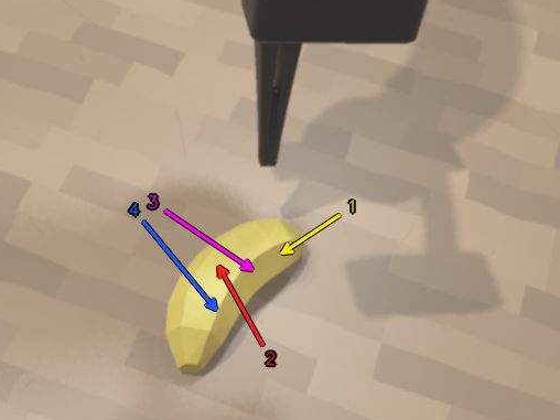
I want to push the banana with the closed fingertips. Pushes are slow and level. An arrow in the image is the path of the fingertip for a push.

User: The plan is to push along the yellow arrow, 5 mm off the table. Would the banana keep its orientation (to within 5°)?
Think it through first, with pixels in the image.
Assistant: The push goes from [339, 215] to [282, 252].
In the image, it goes mostly left.
The center of mass is at [229, 279]. Projected to the push's height, it's at [227, 287].
The push's line passes through the center of mass.
Pushing left, through the center of mass, slides it with almost no turn.
Answer: Yes.
